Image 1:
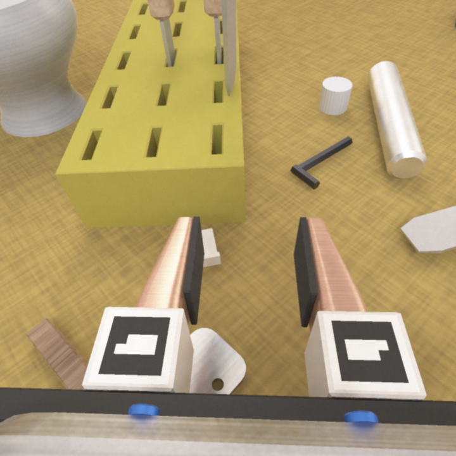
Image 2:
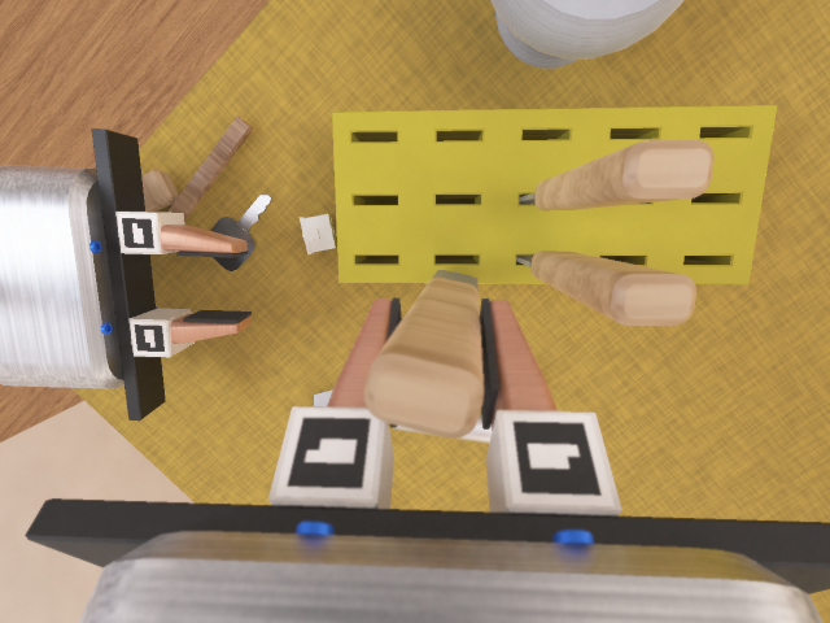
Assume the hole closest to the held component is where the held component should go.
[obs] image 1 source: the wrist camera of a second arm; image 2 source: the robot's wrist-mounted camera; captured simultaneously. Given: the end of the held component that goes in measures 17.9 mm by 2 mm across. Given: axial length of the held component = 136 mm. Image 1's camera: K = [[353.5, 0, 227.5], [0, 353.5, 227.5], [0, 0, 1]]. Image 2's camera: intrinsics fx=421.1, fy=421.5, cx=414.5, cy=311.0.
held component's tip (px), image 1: (231, 88)
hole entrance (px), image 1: (218, 90)
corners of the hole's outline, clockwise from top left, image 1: (214, 80), (222, 79), (222, 101), (213, 102)
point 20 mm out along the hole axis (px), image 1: (214, 48)
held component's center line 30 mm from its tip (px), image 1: (229, 23)
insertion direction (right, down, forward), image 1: [0.05, 0.63, 0.78]
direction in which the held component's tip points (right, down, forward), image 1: [0.03, 0.56, 0.83]
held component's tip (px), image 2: (457, 274)
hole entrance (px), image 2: (457, 259)
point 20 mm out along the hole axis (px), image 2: (459, 264)
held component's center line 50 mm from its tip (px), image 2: (452, 293)
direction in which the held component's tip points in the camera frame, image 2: [0.14, -0.22, 0.97]
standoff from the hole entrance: 0.7 mm
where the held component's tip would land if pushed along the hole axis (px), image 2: (457, 273)
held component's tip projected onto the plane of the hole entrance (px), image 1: (231, 89)
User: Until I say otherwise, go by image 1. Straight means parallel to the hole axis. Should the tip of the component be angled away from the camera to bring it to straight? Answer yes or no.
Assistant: no
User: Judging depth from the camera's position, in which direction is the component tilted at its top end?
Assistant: Toward the camera's position
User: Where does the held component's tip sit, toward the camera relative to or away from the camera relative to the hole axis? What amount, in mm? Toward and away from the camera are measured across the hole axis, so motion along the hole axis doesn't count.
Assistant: away, 0.1 mm
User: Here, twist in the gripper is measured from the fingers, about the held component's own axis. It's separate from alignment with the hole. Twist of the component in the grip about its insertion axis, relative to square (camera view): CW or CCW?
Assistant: CW
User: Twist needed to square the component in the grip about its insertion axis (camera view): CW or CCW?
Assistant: CCW
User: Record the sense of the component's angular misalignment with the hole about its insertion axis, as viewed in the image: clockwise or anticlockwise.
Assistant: clockwise
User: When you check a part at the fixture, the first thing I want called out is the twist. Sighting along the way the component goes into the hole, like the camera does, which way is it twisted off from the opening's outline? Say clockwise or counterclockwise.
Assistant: clockwise
